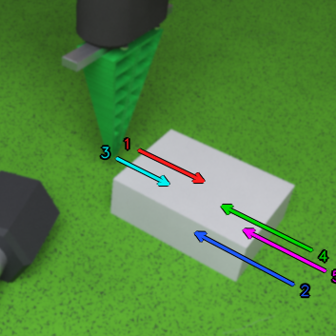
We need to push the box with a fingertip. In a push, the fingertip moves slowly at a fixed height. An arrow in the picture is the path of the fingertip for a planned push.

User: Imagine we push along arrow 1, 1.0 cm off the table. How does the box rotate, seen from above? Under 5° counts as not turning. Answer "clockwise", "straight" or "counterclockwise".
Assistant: clockwise
